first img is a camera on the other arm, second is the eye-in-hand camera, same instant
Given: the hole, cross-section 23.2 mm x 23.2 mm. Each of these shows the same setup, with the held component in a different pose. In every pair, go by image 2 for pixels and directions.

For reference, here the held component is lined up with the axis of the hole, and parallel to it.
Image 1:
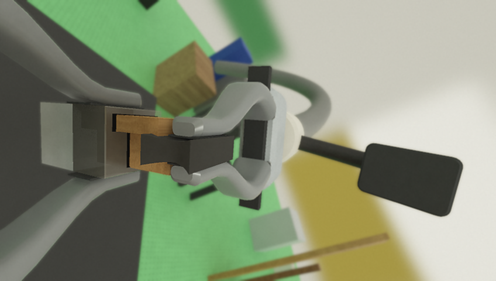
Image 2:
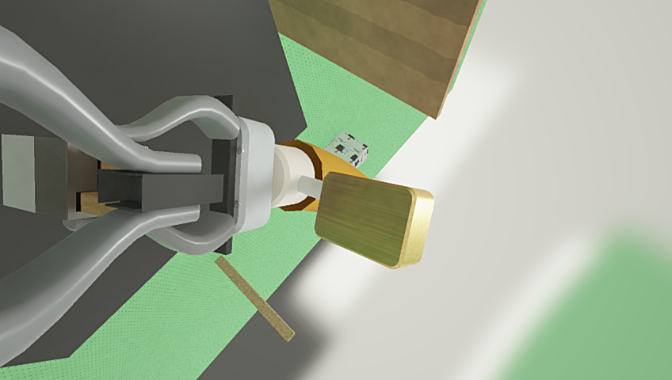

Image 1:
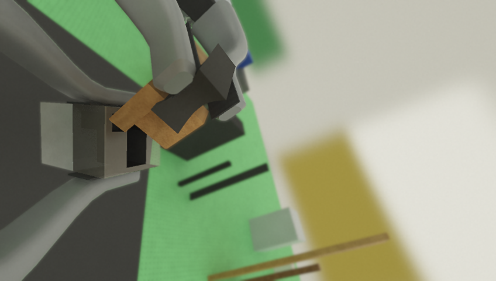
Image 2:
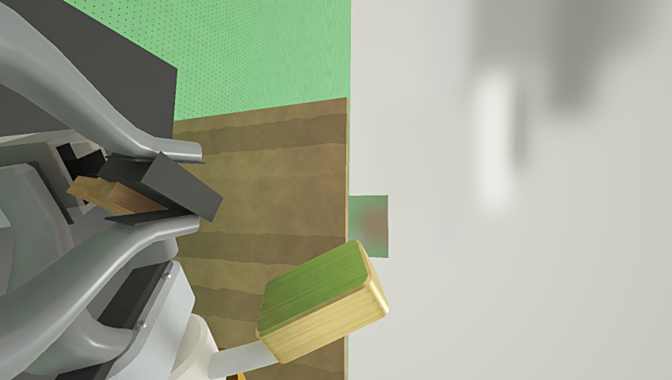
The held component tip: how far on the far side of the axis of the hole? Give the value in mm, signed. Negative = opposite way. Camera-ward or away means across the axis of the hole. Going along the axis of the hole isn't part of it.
-6.5
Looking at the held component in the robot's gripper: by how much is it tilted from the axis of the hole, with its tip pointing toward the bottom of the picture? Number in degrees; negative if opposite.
-9.6
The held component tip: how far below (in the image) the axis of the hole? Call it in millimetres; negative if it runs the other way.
6.0

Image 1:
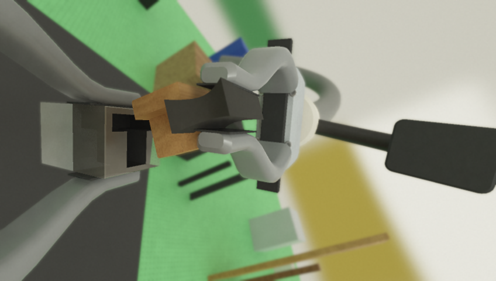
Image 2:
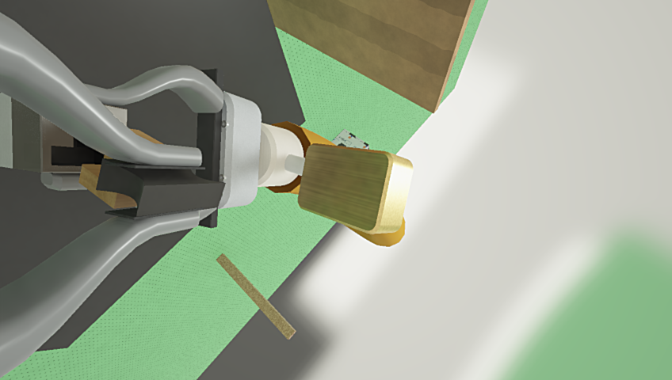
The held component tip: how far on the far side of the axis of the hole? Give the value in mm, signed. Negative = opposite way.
1.8
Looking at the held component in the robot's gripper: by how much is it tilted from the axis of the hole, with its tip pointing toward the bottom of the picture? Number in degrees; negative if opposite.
-18.8
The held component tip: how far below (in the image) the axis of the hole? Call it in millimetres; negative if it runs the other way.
5.8

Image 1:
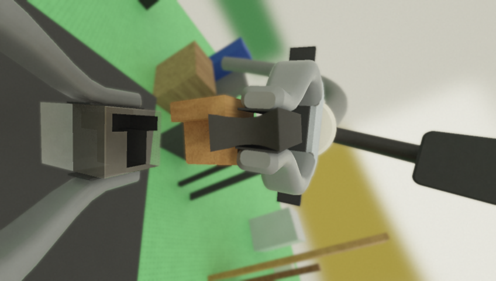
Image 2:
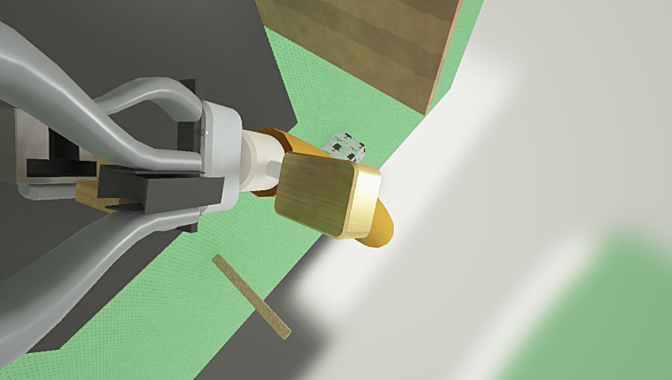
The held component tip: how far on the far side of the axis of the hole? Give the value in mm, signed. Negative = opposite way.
0.6
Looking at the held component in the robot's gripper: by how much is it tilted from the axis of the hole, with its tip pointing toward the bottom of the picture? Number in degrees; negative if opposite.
-7.3
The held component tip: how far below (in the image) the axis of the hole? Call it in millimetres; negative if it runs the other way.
5.7

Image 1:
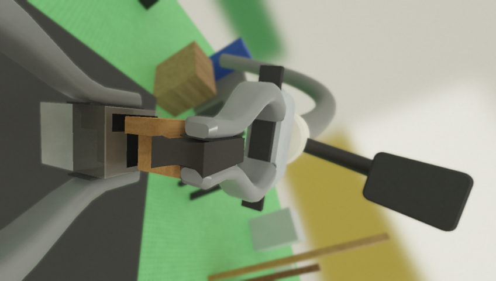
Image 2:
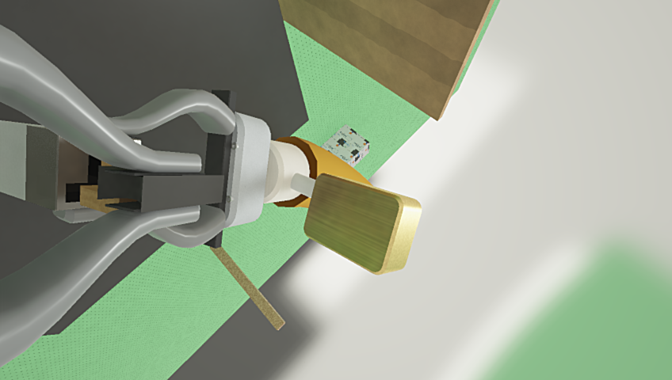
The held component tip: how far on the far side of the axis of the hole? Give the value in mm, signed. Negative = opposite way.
0.2
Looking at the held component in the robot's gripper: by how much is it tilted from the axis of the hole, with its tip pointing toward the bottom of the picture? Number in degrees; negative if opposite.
0.0
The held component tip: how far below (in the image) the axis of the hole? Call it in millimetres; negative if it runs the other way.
-0.3

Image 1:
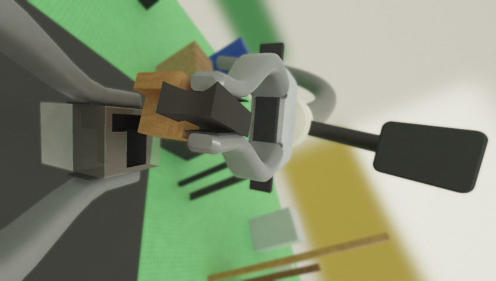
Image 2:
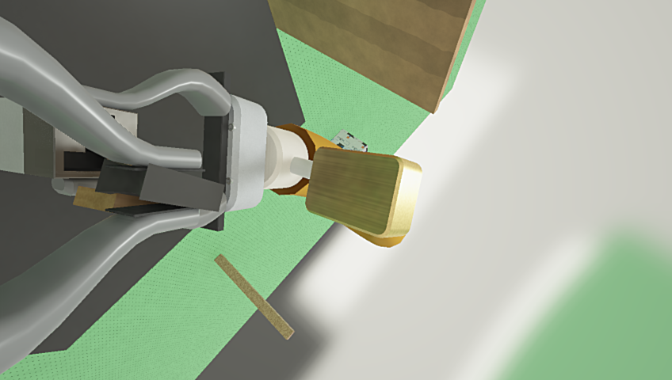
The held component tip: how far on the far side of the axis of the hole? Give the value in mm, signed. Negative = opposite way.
1.2
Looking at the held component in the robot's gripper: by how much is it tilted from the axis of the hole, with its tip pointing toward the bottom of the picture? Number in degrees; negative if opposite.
0.0
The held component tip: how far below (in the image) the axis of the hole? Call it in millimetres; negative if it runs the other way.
14.3
